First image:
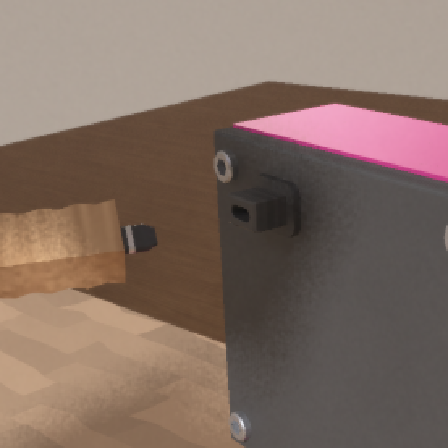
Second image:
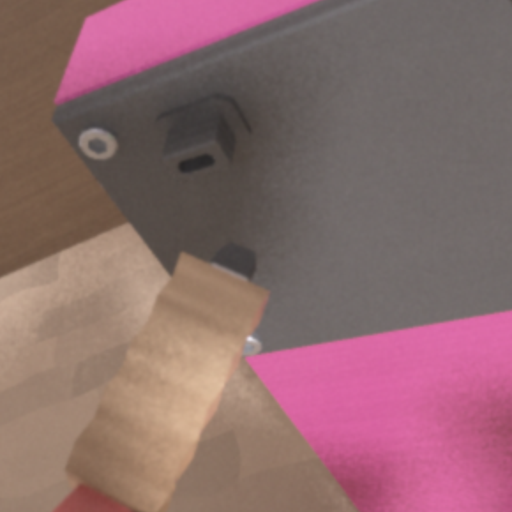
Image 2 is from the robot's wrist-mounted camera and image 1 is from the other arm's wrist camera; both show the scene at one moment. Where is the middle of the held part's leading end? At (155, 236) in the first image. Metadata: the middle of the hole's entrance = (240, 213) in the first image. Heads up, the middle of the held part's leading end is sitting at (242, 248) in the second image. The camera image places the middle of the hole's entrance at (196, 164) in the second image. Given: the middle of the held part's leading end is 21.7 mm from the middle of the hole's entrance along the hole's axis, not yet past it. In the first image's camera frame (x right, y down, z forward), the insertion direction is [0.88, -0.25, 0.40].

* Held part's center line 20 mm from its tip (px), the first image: (24, 254)
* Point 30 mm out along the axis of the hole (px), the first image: (79, 252)
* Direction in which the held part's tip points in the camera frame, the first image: [0.99, -0.14, 0.06]
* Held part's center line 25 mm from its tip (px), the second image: (137, 448)
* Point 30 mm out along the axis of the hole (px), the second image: (163, 342)
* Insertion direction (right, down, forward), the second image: [0.20, -0.74, 0.64]
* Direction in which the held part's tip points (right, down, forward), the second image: [0.48, -0.79, 0.40]
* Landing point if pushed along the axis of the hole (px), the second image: (256, 124)
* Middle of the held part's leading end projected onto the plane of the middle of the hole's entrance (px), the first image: (274, 207)
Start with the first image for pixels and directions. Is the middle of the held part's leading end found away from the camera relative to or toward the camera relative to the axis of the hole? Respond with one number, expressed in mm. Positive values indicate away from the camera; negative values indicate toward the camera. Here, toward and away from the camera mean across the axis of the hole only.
-11
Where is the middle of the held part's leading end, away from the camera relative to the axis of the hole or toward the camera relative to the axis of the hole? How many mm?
Toward, 11 mm
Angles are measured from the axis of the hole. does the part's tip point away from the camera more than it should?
no
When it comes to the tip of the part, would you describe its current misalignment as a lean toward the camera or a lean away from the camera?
Toward
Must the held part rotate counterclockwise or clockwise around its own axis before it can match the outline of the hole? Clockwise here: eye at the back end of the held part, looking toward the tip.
Counterclockwise
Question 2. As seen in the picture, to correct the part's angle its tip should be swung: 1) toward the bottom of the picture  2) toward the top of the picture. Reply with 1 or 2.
2
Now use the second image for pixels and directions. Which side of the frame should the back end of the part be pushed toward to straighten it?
Right
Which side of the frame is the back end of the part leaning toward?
Left
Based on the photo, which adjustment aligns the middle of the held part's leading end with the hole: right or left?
Left
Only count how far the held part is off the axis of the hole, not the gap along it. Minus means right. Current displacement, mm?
-7 mm
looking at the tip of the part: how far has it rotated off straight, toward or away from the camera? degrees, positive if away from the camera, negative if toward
-13°
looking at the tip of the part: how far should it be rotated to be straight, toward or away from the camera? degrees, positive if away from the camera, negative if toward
+13°
